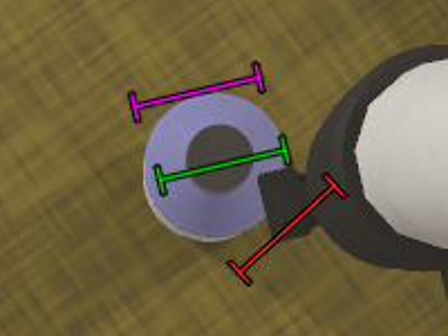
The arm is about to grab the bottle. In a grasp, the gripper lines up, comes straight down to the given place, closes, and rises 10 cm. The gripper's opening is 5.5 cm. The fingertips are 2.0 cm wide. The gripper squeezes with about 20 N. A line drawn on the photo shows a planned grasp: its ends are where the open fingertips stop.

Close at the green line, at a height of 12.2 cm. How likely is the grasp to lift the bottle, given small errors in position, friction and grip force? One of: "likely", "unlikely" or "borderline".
likely
